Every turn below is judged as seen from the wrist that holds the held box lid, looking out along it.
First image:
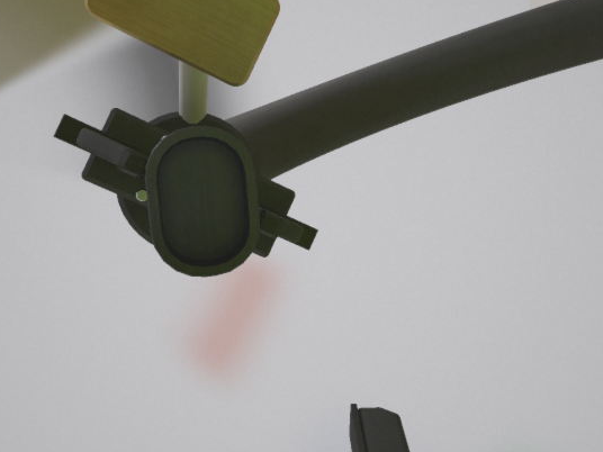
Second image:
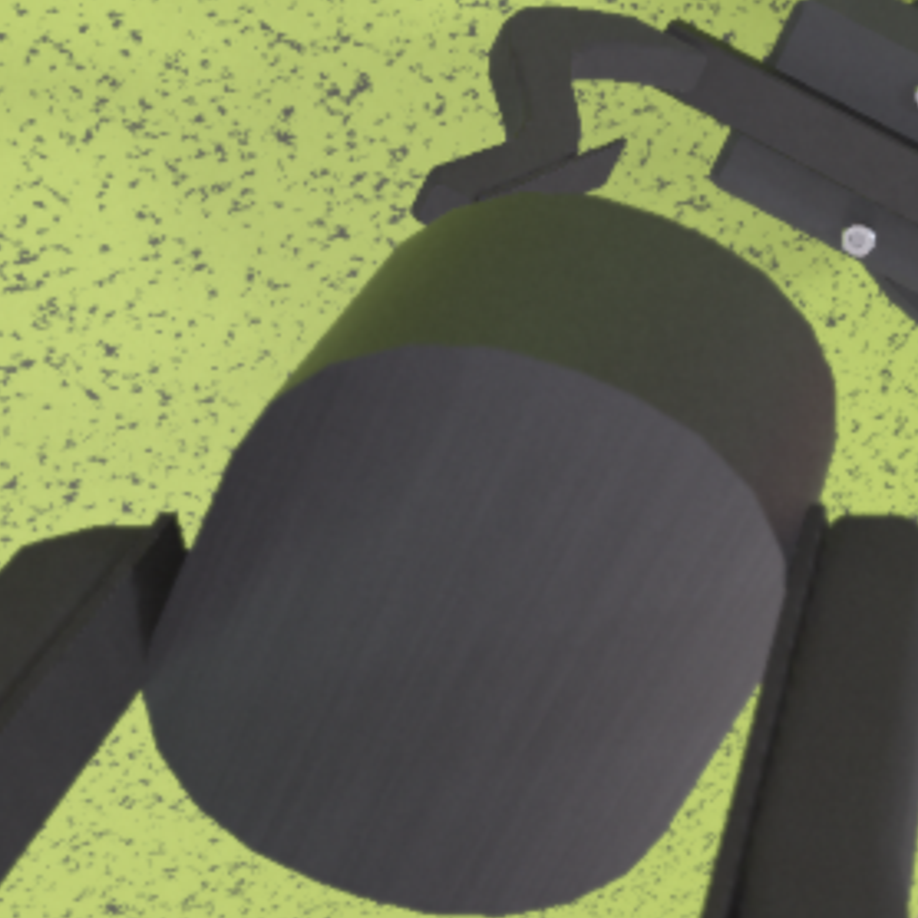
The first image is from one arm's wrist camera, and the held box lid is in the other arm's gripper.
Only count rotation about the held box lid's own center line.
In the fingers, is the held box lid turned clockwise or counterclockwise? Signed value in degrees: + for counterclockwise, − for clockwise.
-30
